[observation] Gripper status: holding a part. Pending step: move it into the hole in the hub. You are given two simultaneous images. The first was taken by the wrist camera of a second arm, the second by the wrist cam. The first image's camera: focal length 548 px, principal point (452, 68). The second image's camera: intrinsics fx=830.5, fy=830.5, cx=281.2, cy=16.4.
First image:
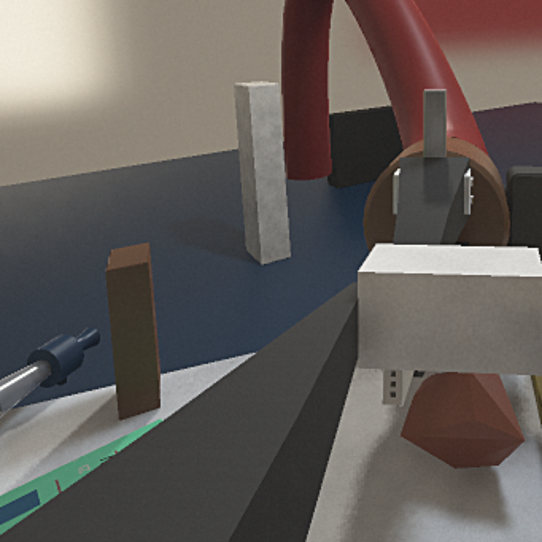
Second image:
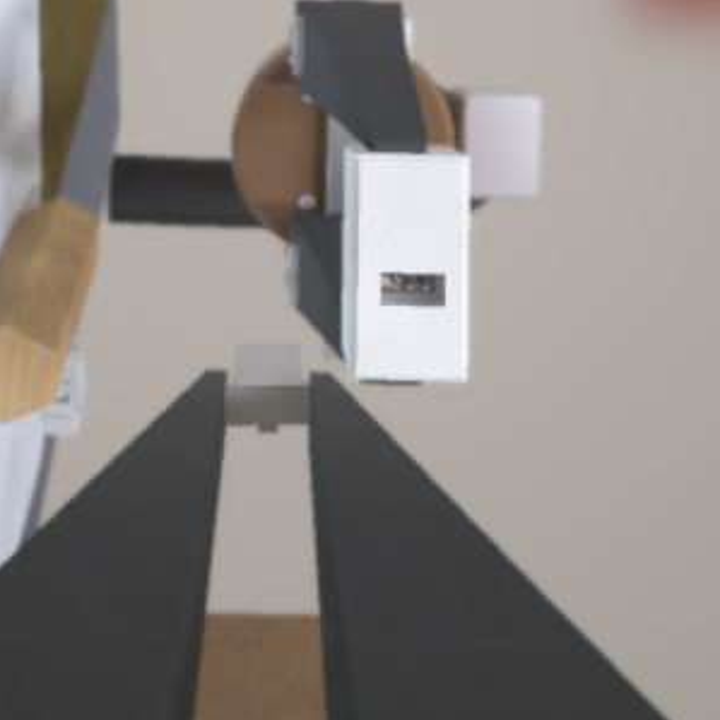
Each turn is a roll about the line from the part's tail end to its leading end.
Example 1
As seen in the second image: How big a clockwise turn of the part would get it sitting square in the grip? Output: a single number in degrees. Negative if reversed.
+1.5
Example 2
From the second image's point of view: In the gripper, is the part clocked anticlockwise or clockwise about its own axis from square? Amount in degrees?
Anticlockwise, 1.5°
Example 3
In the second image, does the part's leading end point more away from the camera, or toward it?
Away
